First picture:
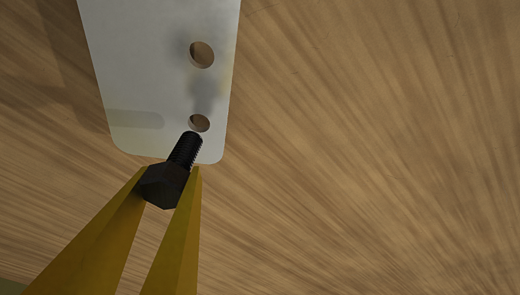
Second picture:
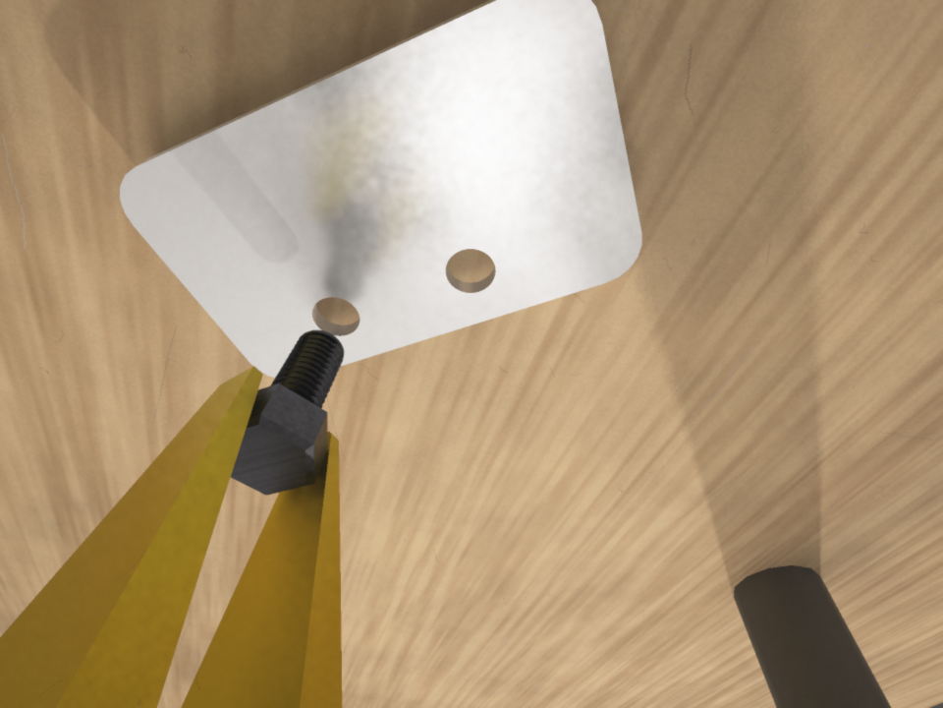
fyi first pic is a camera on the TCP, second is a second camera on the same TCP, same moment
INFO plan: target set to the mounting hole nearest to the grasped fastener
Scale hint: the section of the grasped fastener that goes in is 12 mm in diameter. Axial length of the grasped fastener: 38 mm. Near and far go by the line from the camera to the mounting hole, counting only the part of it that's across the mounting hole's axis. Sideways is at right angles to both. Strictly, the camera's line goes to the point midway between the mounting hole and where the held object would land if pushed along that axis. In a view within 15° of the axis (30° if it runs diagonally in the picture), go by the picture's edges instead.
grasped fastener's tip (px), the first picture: (192, 139)

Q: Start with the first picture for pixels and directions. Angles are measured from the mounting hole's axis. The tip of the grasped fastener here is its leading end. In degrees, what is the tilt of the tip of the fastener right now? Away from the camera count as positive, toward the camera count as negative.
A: -2°

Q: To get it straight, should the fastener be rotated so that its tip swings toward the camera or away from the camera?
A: Away from the camera
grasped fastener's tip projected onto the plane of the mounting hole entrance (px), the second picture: (333, 315)
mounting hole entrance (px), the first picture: (198, 123)

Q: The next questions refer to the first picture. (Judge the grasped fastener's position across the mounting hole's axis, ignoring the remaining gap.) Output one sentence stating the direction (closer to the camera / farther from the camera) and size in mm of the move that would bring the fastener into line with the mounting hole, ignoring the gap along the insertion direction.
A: Move it 1 mm closer to the camera.
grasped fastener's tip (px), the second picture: (321, 349)

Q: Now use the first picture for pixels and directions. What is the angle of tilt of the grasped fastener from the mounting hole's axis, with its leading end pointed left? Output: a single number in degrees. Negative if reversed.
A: -5

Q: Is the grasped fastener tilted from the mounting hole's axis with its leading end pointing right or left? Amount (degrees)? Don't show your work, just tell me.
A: 5 degrees right
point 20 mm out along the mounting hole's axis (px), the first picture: (191, 145)
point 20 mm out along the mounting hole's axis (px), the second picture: (319, 364)
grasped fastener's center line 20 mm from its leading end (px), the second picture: (294, 399)
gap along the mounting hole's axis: 14 mm
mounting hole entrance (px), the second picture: (336, 317)
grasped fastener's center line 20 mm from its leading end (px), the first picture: (178, 165)
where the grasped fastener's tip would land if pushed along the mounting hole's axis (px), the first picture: (197, 124)

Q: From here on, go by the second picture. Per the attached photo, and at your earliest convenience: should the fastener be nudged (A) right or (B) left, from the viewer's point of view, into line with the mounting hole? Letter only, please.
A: A

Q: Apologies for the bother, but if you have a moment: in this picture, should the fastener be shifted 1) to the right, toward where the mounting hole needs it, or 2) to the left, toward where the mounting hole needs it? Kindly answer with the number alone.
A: 1

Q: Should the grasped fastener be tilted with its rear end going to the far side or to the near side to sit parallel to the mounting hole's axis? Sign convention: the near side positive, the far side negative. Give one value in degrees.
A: -3

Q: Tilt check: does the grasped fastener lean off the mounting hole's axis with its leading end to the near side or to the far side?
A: far side
